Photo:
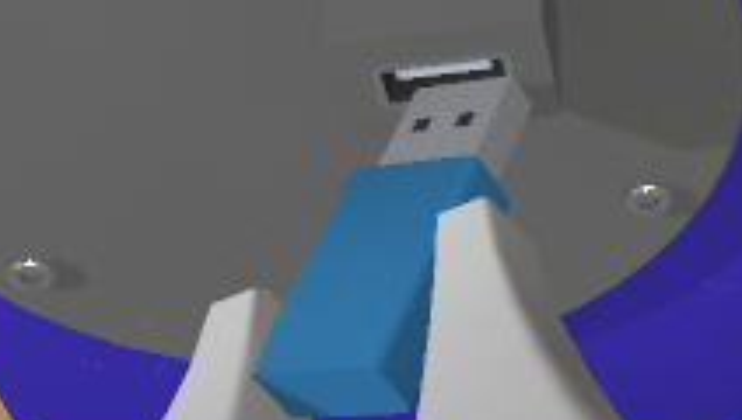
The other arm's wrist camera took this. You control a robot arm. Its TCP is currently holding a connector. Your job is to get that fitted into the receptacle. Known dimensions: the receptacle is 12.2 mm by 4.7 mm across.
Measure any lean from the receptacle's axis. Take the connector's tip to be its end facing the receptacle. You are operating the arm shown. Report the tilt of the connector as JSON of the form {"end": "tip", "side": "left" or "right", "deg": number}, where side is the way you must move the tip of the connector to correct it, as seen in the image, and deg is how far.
{"end": "tip", "side": "left", "deg": 21}
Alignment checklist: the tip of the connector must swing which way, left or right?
left
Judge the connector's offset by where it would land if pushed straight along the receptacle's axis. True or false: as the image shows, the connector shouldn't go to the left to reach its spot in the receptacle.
False
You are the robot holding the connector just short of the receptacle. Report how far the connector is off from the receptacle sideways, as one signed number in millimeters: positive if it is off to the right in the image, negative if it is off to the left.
+3.0 mm
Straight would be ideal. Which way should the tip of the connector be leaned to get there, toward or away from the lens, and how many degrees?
Away from the lens, 4°
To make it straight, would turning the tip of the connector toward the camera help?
No
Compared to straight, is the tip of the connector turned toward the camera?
Yes
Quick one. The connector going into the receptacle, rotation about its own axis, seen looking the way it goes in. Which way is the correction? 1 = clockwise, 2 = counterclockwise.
1
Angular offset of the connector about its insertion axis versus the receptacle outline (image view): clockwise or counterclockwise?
counterclockwise
